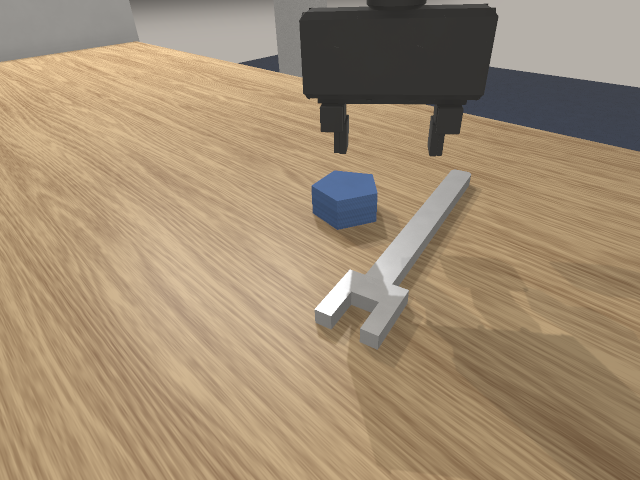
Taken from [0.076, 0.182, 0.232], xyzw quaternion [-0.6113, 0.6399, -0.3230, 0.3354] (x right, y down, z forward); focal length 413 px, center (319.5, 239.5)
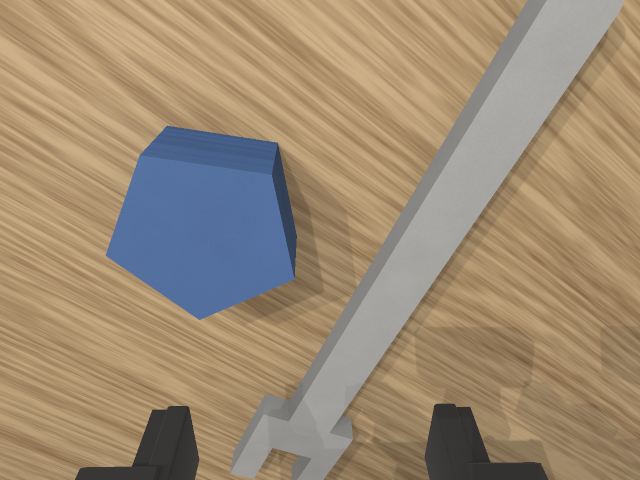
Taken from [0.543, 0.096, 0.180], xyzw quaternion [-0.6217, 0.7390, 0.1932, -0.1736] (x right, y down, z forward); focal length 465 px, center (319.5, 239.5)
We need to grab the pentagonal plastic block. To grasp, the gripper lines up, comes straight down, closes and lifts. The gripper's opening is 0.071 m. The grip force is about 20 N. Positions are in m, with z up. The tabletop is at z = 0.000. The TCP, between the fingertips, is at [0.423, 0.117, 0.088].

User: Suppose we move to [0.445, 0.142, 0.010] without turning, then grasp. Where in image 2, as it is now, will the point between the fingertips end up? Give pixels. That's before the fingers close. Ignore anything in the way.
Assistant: [246, 251]

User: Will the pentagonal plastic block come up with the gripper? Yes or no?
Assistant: No

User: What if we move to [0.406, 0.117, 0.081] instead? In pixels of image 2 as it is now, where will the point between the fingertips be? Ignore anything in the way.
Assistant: [321, 448]

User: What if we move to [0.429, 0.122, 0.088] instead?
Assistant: [293, 421]
